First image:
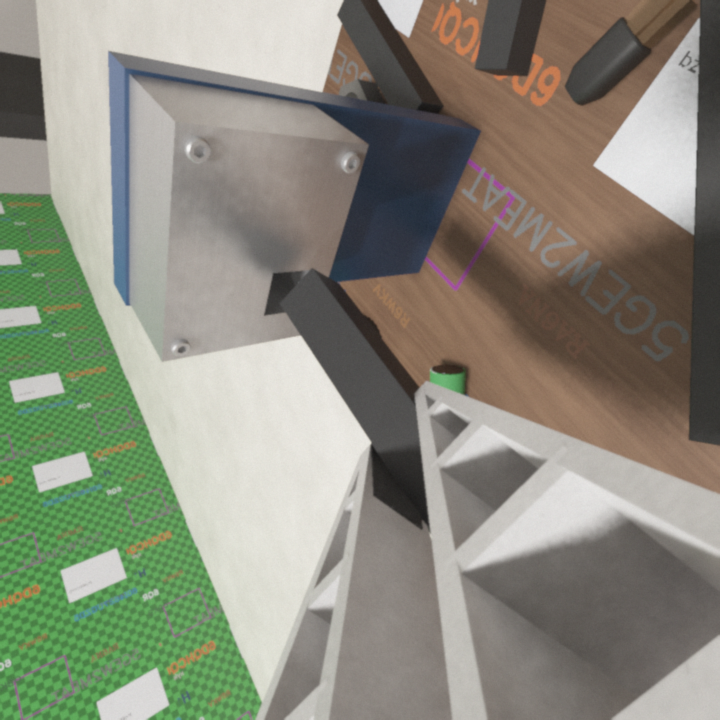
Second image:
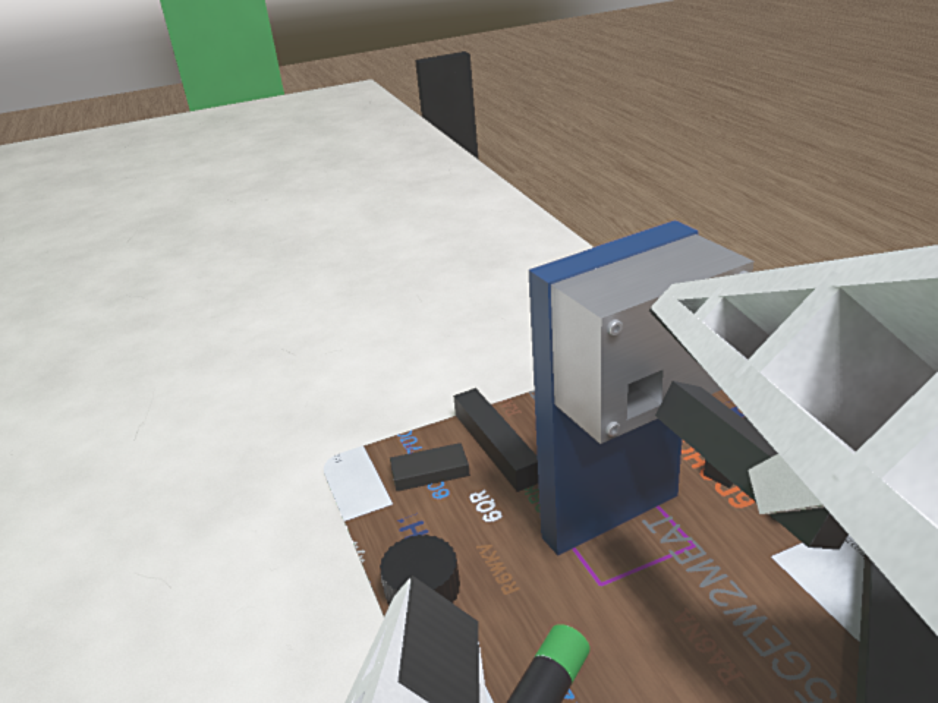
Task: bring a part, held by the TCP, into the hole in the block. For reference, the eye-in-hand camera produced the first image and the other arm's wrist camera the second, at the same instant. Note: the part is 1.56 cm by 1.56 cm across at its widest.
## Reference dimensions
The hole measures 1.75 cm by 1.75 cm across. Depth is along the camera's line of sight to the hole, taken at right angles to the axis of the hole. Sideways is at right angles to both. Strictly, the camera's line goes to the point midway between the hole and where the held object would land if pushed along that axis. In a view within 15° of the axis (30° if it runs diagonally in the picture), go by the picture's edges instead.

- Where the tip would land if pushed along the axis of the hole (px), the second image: [659, 387]
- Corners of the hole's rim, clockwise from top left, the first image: [272, 273], [317, 269], [305, 309], [263, 315]
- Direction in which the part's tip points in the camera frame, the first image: [-0.51, -0.72, 0.47]
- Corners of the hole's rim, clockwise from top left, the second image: [627, 384], [663, 369], [661, 404], [626, 420]
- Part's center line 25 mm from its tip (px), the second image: [719, 434]
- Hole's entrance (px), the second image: [645, 394]
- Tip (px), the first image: [310, 292]
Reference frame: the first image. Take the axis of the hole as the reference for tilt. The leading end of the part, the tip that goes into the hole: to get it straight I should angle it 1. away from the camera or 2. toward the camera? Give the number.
1
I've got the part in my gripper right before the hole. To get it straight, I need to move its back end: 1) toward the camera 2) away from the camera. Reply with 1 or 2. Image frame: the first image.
1
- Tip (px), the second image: [677, 400]
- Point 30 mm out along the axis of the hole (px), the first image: [337, 346]
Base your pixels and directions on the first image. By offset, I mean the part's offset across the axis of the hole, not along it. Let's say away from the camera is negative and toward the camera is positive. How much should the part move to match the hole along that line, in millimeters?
-5.4 mm
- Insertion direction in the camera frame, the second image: [-0.48, -0.44, 0.76]
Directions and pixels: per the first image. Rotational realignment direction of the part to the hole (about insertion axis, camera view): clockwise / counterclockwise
counterclockwise
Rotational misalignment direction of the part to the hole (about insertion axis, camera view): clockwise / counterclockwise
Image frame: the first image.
clockwise
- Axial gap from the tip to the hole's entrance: 10.7 mm
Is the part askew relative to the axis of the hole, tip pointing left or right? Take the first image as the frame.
Right
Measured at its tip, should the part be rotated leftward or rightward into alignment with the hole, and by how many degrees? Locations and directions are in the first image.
Leftward, 5°
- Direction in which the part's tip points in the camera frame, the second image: [-0.39, -0.44, 0.81]
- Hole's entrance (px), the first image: [290, 292]
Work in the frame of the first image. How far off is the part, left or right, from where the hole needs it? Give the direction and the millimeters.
4.9 mm right
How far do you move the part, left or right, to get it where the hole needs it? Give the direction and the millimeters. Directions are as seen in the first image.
4.9 mm left
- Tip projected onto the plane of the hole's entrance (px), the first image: [293, 274]
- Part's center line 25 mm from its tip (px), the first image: [348, 346]
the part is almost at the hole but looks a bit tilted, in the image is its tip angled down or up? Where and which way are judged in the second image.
its tip is angled up.
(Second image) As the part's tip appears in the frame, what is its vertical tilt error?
Tip tilted up
